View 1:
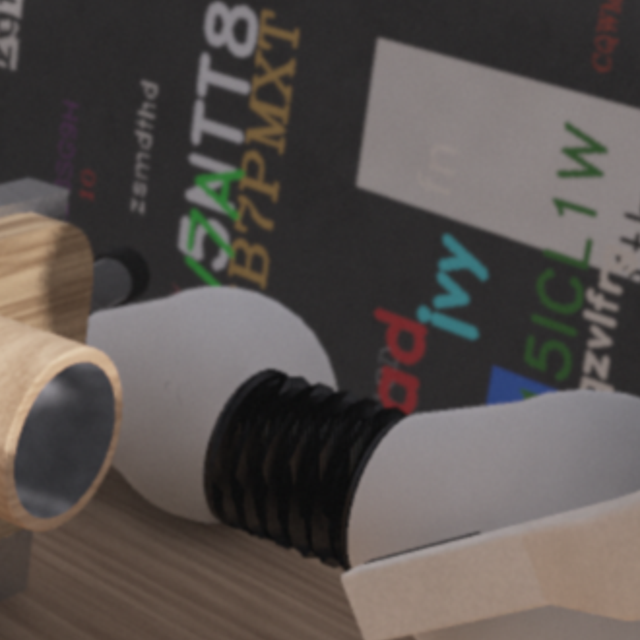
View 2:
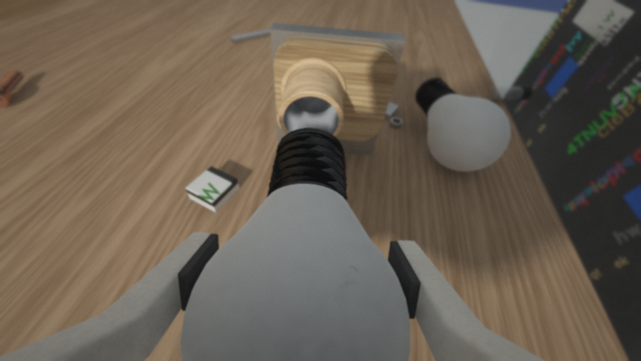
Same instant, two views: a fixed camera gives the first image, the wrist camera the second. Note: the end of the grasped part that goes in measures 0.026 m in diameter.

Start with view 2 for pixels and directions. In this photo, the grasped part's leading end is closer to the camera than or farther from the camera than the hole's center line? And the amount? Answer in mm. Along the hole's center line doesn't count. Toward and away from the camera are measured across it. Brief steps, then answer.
View 2: leading end at (310, 153), hole at (311, 121)
View 1: leading end at (247, 445), hole at (65, 440)
Let g be the gap along the axis, d the offset away from view 2's camera, and s the offset to the right in view 2
s ≈ 0.9 mm
In view 2 it looks 11.8 mm out along the axis: 0.59 g + 0.81 d = 11.8
In view 1 it looks 26.1 mm out along the axis: 0.84 g + 0.23 d + 0.49 s = 26.1
Solving: g = 33.2 mm, d = -9.6 mm
Answer: 9.6 mm closer
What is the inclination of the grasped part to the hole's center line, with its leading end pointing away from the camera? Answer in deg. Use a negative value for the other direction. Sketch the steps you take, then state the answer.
If it were straight, the grasped part would be seen about 43° from end-on
It's seen about 43° from end-on
Its tail end leans 43 - 43 = 0°
Answer: 0
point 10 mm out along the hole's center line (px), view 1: (115, 459)
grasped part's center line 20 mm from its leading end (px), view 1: (360, 486)
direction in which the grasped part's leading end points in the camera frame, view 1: [-0.74, -0.26, 0.62]
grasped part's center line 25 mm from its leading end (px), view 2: (307, 208)
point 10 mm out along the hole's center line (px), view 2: (310, 134)
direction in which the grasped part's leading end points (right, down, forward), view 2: [0.02, -0.75, 0.66]
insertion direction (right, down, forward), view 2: [0.02, -0.75, 0.66]
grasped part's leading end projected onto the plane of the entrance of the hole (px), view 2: (314, 103)
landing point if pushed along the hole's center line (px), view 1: (75, 383)
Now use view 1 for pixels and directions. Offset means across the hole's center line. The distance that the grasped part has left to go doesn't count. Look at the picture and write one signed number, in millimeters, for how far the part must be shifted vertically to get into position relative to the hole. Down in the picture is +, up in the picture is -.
+9.3 mm
